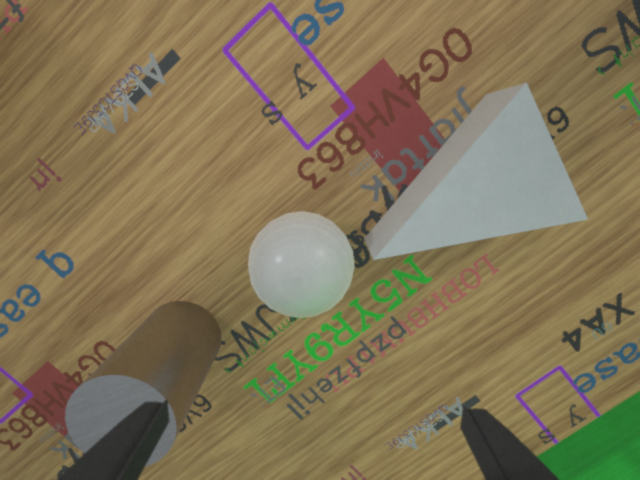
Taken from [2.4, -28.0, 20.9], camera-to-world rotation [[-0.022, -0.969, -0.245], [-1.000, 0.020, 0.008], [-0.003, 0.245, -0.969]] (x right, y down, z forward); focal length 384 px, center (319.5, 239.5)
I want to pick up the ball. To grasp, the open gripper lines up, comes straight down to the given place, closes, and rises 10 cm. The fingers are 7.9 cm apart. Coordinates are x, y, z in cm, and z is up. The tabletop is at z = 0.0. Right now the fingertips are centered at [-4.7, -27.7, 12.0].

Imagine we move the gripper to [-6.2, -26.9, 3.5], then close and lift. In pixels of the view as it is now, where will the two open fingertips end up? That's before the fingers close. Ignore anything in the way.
[223, 320] and [382, 323]

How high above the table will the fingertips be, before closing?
3.5 cm

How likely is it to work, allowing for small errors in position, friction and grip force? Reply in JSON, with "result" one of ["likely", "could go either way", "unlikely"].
{"result": "unlikely"}

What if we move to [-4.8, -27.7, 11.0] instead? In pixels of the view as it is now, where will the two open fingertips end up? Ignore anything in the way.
[183, 387] and [448, 393]
